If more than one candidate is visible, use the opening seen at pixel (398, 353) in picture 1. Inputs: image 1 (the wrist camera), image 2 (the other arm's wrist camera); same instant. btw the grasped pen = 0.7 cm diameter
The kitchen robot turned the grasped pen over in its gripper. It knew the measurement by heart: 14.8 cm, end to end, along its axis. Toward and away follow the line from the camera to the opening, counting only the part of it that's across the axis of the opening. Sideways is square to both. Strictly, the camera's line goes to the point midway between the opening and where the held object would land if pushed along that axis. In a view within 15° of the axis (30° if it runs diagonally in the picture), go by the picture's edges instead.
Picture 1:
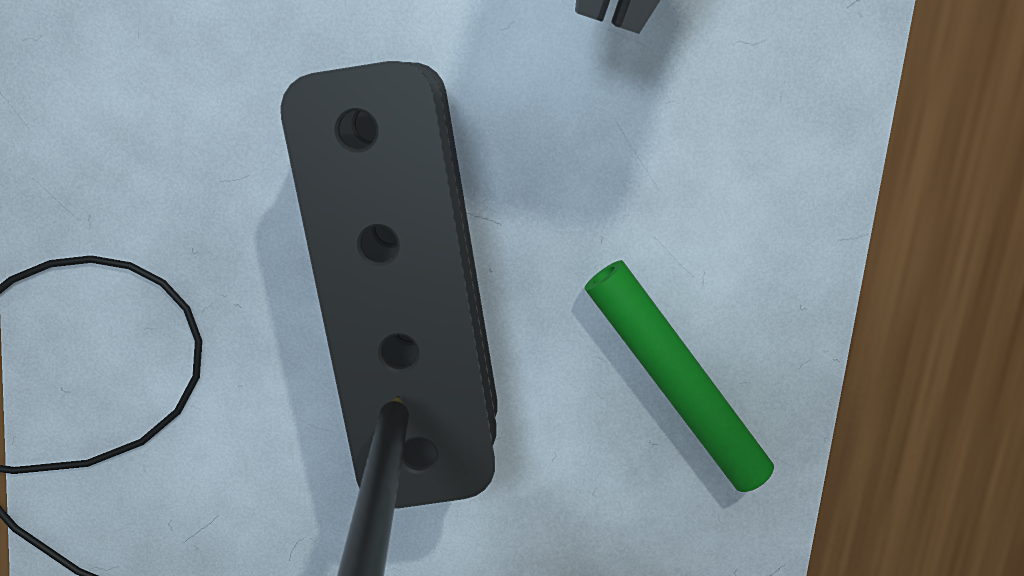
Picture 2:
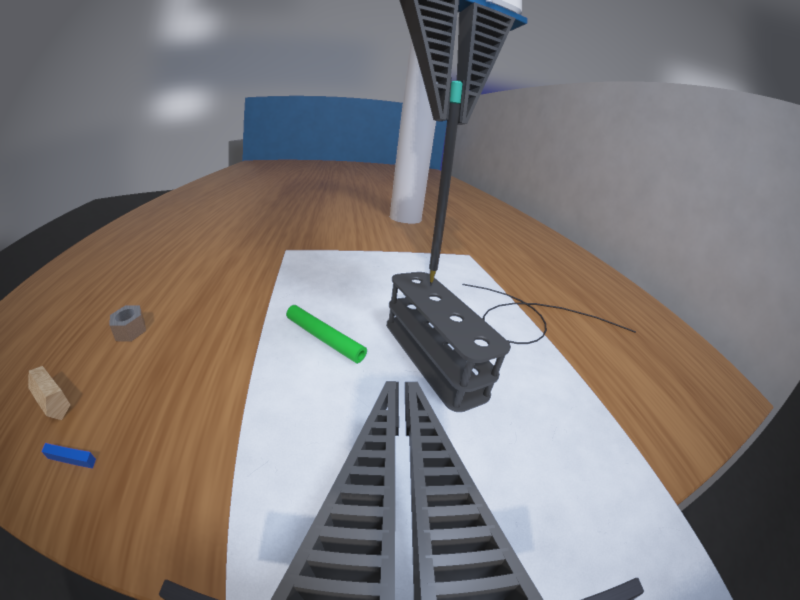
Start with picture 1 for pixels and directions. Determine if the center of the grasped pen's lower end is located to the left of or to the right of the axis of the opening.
right

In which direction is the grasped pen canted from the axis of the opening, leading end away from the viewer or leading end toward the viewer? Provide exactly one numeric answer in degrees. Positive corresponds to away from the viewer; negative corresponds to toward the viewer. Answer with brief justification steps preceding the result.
If it were straight, the grasped pen would be seen about 21° from end-on
It's seen about 17° from end-on
Its rear end leans 21 - 17 = 4° toward the viewer, so its leading end points away from the viewer
Answer: 4

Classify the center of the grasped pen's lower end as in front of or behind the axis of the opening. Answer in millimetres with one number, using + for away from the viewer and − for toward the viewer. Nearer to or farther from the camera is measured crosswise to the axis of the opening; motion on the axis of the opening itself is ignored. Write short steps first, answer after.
Picture 1: leading end at [397, 397], opening at [398, 353]
Picture 2: leading end at [430, 285], opening at [435, 296]
Let g be the gap along the axis, d the offset away from picture 1's camera, and s the offset to the right in picture 1
s ≈ 3.7 mm
In picture 1 it looks 10.5 mm out along the axis: 0.32 g + 0.95 d - 0.02 s = 10.5
In picture 2 it looks 7.5 mm out along the axis: 0.89 g + 0.46 d - 0.06 s = 7.5
Solving: g = 3.5 mm, d = 9.9 mm
Answer: 9.9

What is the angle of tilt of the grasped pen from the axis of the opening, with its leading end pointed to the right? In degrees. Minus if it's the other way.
-2
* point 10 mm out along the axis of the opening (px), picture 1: [393, 365]
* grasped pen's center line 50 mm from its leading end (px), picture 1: [383, 468]
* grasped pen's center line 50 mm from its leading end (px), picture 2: [439, 224]
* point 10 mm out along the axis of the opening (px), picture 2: [437, 284]
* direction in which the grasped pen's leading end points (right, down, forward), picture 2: [-0.07, 0.83, 0.56]
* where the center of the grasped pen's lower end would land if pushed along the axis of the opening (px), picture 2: [430, 289]
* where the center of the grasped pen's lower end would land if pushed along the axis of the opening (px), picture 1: [399, 392]
